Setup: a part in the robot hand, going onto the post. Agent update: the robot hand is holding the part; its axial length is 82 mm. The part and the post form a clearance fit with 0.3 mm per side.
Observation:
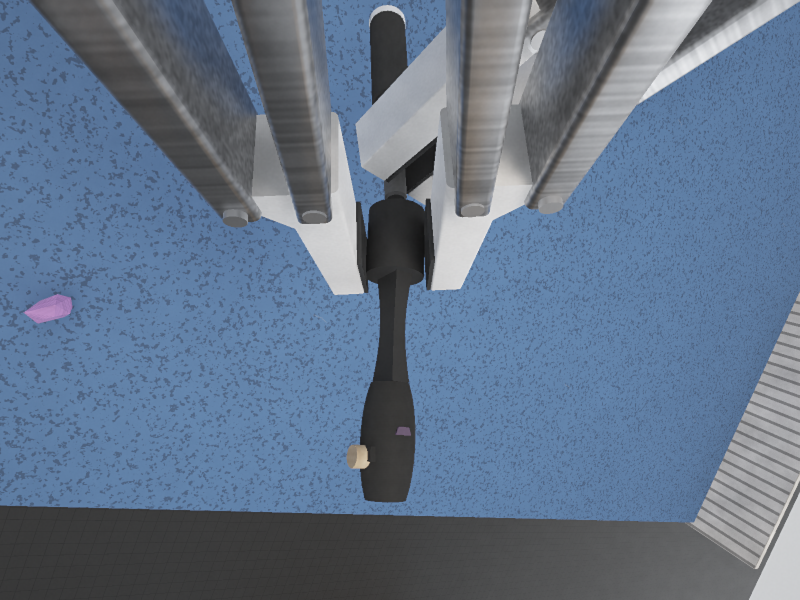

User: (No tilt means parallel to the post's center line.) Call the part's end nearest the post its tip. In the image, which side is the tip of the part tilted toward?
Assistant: Right
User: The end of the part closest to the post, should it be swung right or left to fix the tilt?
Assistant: It should be swung left.
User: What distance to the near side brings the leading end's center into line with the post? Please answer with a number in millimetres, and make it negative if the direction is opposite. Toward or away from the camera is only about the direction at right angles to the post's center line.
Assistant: +4.0
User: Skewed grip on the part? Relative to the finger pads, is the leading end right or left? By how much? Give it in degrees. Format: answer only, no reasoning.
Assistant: 5 degrees right
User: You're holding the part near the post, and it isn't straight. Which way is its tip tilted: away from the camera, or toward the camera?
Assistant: toward
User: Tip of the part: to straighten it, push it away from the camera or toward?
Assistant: Away
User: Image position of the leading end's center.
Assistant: [397, 212]
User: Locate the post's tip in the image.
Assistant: [395, 199]
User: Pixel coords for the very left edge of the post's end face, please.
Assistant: [387, 200]
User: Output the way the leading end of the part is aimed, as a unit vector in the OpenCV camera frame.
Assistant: [0.03, -0.95, 0.30]
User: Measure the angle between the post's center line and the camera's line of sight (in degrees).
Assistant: 57
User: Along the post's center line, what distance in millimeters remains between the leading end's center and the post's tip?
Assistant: 1.9 mm
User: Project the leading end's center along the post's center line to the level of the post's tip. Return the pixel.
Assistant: [396, 206]
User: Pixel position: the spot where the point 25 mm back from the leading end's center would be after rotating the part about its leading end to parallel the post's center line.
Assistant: [400, 286]
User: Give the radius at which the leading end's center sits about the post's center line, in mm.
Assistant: 4.0
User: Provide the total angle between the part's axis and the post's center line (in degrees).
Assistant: 6
